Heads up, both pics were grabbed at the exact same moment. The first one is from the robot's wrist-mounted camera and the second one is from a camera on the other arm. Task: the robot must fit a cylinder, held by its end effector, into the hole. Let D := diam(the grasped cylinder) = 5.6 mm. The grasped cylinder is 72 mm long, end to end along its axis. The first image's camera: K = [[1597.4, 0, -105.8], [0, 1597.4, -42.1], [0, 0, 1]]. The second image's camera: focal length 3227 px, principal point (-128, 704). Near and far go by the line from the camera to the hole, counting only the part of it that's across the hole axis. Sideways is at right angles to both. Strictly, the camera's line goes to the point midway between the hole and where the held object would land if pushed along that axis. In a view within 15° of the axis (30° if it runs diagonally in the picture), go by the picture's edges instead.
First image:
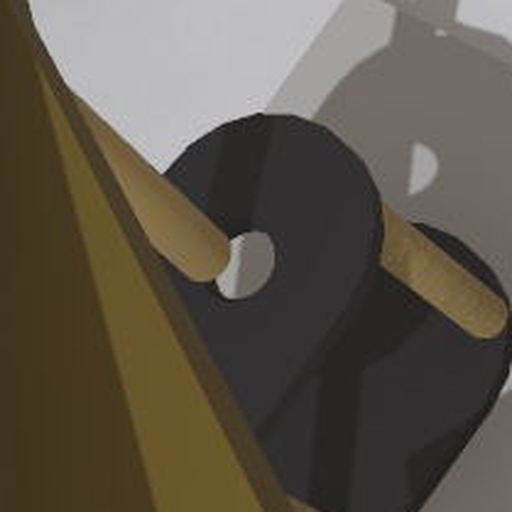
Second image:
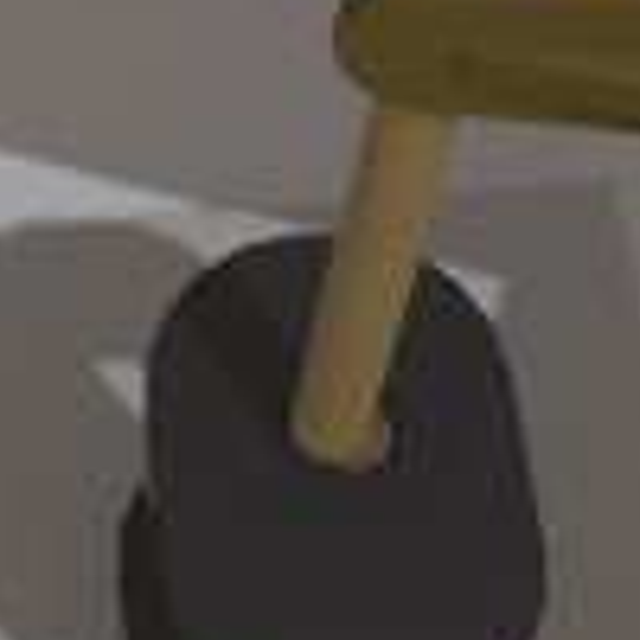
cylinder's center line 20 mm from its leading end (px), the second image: (371, 273)
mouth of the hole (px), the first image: (237, 259)
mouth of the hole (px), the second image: (343, 421)
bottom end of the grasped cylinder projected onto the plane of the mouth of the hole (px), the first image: (218, 264)
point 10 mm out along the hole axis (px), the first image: (183, 222)
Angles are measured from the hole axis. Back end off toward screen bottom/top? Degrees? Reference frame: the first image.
Toward screen top, 5°
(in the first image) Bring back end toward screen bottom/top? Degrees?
Toward screen bottom, 5°
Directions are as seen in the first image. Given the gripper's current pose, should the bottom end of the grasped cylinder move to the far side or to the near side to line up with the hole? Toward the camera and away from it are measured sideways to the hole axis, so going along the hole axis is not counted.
near side
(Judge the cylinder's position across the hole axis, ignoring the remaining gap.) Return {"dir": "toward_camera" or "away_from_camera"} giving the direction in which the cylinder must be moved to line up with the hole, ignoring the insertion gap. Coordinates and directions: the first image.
{"dir": "toward_camera"}
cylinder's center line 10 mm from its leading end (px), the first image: (160, 213)
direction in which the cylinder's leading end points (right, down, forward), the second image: [-0.02, 0.45, 0.89]
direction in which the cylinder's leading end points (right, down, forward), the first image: [0.57, 0.53, 0.63]
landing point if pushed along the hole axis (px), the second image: (324, 442)
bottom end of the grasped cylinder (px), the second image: (328, 430)
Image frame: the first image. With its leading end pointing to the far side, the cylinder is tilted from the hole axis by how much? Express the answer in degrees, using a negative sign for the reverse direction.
2
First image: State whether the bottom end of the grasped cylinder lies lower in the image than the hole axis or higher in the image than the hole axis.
lower
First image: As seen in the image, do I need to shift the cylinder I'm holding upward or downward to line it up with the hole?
upward
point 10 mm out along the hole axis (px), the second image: (362, 358)
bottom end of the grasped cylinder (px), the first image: (207, 257)
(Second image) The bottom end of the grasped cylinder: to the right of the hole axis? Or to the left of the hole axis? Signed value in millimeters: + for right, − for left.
-0.9
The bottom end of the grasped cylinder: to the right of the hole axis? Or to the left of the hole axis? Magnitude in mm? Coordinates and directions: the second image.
0.9 mm left
